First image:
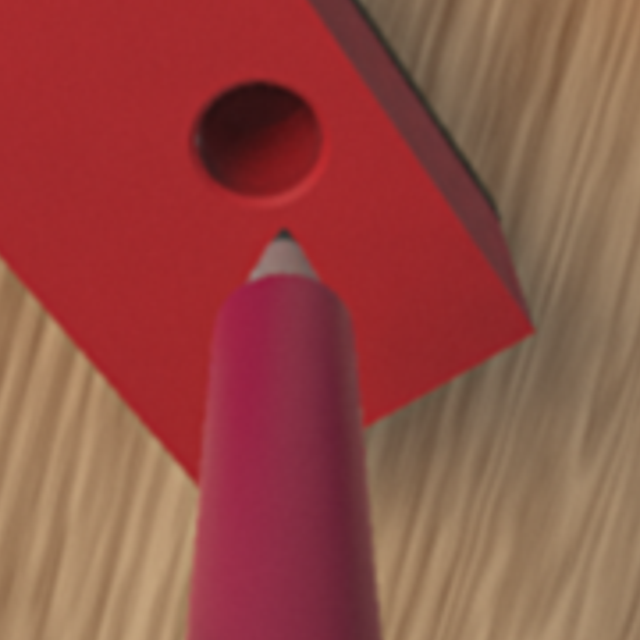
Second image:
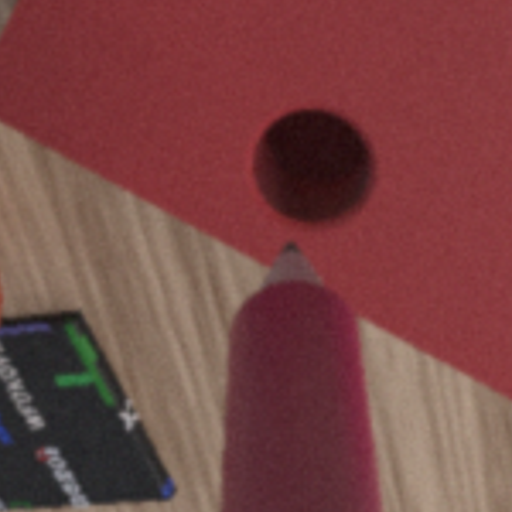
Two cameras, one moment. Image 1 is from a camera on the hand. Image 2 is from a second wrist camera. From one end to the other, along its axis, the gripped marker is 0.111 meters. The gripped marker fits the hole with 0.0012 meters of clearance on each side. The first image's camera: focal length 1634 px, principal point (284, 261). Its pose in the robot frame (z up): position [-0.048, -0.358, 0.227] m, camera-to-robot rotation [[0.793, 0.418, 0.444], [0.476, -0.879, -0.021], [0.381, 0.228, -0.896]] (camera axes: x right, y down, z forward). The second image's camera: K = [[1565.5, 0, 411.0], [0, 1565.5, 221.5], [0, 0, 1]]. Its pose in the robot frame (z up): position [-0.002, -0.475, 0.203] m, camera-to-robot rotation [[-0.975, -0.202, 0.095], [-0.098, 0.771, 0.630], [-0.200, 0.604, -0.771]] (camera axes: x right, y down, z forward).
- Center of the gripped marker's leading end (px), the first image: (284, 233)
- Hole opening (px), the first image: (259, 144)
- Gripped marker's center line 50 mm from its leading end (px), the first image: (284, 472)
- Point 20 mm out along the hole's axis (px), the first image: (263, 219)
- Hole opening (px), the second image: (311, 168)
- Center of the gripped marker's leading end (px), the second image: (290, 246)
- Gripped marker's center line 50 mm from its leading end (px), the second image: (299, 461)
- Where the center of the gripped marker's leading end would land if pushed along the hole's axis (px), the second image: (303, 185)
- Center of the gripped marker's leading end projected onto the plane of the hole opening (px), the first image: (276, 131)
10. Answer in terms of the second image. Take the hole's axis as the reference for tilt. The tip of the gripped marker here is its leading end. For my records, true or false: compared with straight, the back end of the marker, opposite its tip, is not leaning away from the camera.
False
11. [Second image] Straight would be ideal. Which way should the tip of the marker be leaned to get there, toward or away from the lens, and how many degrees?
Away from the lens, 3°
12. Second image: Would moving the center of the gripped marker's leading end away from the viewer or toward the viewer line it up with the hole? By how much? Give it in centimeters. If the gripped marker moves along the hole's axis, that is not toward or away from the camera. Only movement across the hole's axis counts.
Toward, 0.3 cm
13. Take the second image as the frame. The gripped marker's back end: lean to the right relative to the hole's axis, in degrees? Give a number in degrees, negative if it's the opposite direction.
5
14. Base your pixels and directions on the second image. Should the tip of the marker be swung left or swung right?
It should be swung right.
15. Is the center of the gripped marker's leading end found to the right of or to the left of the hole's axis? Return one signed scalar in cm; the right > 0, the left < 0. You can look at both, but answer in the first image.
0.2
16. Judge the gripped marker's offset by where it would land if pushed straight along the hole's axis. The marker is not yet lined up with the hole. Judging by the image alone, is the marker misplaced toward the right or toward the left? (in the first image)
Toward the right
